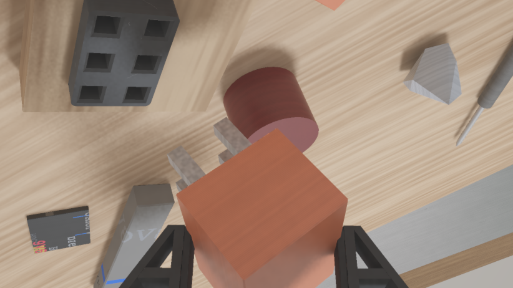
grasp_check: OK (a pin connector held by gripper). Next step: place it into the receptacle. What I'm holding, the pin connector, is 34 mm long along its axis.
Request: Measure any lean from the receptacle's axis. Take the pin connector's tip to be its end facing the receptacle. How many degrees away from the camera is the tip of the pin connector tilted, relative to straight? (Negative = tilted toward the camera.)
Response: 2°

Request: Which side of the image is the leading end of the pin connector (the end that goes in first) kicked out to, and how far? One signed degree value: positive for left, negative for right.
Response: 20°

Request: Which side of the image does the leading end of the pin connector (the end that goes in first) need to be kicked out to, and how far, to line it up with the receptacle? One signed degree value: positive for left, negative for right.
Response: -20°

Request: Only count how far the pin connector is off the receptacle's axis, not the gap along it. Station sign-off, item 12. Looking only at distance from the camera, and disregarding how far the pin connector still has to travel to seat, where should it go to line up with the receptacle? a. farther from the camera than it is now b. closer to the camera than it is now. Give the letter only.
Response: b

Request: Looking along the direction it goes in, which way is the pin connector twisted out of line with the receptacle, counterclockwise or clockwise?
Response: It's twisted 23° counterclockwise out of line.

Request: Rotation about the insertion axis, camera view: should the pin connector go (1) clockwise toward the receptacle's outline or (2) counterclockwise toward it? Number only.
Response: 1

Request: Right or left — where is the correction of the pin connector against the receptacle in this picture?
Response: Left
